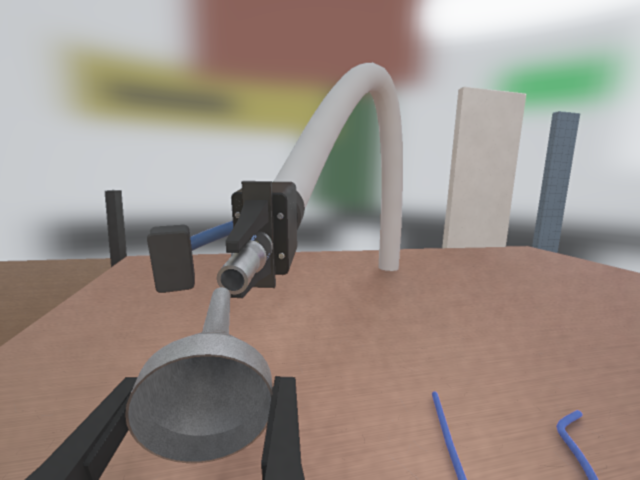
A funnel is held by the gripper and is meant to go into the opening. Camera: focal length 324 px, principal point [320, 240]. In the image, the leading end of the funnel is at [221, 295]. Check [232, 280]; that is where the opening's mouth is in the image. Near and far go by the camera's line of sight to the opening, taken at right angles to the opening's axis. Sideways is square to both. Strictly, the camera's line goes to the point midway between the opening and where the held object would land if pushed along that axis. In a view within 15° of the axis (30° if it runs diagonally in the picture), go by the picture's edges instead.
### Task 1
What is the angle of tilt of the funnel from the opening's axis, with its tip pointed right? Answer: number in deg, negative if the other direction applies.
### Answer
-12.9
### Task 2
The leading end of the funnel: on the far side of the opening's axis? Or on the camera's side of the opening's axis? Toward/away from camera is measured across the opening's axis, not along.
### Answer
Far side
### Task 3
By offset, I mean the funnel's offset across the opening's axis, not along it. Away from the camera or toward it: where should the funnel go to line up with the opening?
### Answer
Toward it
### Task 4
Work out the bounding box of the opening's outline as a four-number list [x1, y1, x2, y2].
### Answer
[220, 268, 244, 290]
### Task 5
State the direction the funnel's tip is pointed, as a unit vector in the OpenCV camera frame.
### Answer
[-0.20, -0.34, 0.92]
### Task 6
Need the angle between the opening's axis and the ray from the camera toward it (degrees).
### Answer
31.3 deg
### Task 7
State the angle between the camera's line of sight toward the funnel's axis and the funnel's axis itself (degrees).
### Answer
29.3 deg
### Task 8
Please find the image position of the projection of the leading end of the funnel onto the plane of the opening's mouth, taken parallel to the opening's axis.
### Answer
[229, 283]
